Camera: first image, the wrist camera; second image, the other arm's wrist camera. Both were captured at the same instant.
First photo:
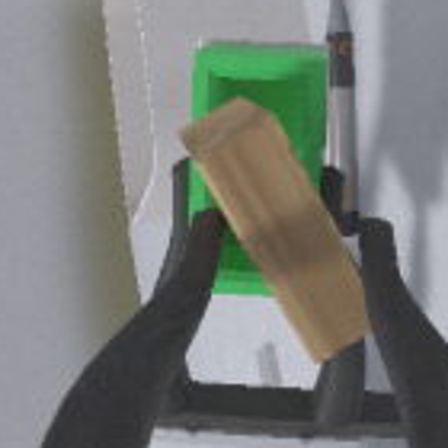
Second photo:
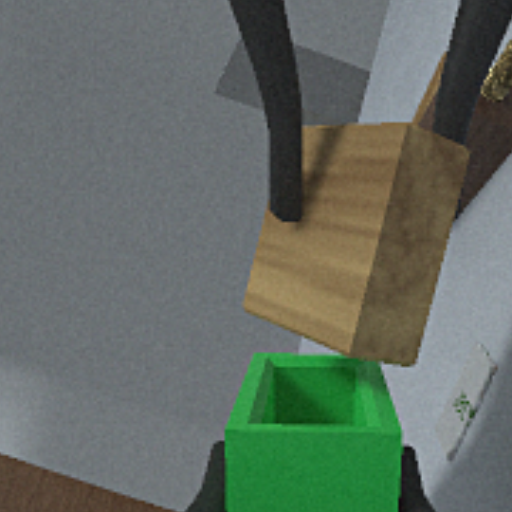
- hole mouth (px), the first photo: (254, 180)
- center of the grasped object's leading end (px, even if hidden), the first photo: (255, 198)
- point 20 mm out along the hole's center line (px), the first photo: (249, 205)
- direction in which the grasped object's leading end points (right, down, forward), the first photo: [-0.20, -0.15, 0.97]
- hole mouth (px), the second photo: (314, 385)
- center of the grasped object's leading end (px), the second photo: (320, 337)
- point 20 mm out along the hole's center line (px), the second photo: (316, 292)
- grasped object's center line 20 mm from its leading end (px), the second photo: (343, 243)
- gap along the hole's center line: 10.8 mm
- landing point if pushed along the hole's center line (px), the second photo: (318, 387)
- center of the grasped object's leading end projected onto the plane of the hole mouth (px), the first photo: (258, 185)
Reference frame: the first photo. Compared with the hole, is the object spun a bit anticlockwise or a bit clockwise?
anticlockwise
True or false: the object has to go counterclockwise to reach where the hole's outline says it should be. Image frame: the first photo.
False.
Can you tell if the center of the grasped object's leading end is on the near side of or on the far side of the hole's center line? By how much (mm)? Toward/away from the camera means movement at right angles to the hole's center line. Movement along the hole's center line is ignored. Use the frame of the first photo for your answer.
0.9 mm to the far side
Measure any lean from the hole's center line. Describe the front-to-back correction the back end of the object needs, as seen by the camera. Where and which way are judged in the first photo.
Leaning away from the camera
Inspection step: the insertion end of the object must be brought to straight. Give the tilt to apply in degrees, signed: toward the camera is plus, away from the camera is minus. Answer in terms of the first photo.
8°
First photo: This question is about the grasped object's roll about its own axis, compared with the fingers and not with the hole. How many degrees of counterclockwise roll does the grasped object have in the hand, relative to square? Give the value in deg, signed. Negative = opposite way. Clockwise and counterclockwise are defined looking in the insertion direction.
32
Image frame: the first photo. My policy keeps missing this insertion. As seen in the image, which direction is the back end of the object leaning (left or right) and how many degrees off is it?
Right, 12 degrees
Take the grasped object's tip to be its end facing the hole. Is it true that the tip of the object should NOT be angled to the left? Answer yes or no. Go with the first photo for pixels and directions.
yes
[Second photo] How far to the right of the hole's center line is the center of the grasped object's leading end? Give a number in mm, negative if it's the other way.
0.9
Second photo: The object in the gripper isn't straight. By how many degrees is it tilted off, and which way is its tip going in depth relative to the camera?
6°, tip toward the camera
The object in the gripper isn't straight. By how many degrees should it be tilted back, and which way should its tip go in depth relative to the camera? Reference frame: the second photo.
6°, tip away from the camera
